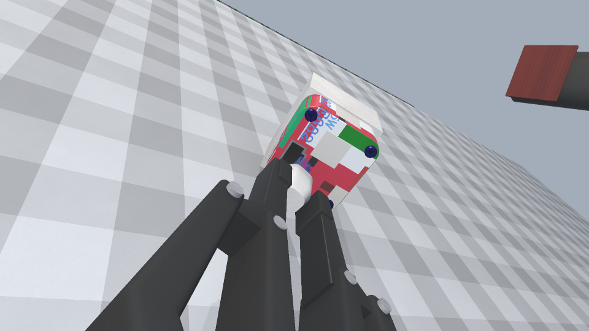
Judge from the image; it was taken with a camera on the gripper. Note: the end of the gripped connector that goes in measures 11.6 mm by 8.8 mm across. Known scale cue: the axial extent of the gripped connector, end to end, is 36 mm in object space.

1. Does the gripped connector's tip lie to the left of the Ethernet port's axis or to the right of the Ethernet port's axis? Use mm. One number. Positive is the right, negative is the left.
+4
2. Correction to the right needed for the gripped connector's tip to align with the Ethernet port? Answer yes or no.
no
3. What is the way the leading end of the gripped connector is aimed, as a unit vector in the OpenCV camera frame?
[0.11, -0.39, 0.91]
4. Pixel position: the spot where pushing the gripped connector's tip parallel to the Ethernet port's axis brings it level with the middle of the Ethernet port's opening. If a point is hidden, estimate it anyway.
(300, 158)
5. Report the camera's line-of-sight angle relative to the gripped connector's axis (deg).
23°
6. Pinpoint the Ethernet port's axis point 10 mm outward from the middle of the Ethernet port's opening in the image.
(290, 162)
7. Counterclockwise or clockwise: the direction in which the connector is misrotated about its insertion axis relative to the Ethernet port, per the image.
clockwise
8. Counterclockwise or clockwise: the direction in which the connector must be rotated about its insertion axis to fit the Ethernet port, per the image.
counterclockwise
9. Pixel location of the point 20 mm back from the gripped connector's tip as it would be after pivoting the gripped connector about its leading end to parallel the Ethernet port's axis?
(294, 187)
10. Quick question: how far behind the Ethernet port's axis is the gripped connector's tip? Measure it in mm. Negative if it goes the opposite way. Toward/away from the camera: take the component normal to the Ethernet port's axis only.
+1
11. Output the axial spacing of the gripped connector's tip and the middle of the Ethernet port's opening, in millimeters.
10 mm
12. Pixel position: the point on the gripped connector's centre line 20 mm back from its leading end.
(294, 184)
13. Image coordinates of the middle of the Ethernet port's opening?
(292, 154)
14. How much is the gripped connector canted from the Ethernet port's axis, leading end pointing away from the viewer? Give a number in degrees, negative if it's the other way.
+5
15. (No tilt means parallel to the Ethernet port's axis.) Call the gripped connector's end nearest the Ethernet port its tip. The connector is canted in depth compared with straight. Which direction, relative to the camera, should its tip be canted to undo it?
Toward the camera
